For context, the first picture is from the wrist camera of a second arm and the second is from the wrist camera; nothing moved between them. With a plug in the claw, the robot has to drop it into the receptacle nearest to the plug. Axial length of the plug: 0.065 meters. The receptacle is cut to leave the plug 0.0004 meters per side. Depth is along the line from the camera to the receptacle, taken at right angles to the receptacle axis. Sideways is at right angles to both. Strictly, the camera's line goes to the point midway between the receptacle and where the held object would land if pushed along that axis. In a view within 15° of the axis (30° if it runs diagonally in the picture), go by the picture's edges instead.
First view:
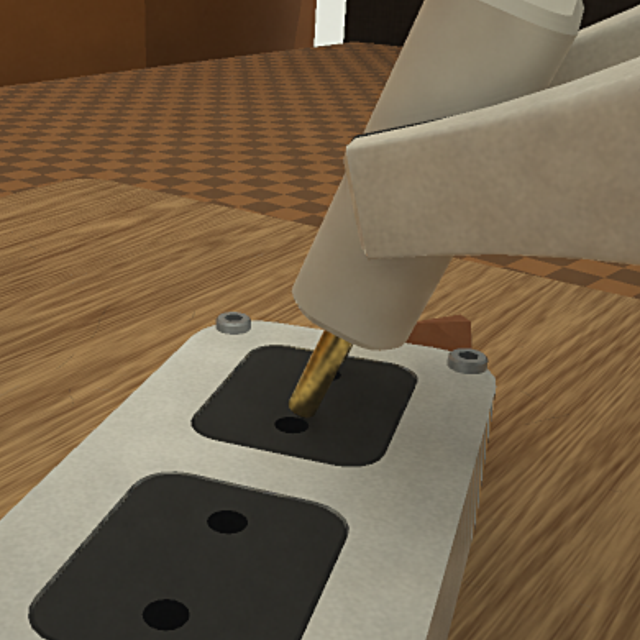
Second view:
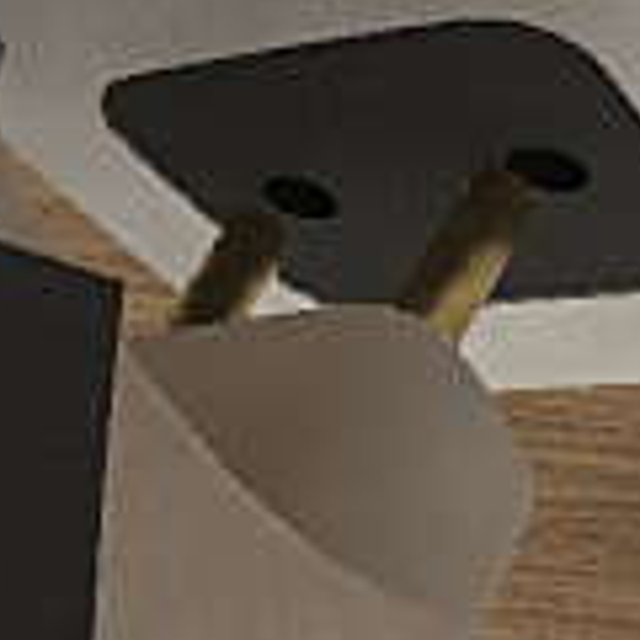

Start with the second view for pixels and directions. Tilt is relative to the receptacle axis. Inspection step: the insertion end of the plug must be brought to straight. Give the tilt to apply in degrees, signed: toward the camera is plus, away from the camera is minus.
17°
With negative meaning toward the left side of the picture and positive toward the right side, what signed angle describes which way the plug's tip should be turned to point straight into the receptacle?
-13°
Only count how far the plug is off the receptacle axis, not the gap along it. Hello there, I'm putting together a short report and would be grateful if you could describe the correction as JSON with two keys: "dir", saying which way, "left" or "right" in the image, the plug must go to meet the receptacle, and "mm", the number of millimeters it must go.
{"dir": "right", "mm": 1.9}
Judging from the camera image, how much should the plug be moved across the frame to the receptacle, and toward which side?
1.9 mm toward the right
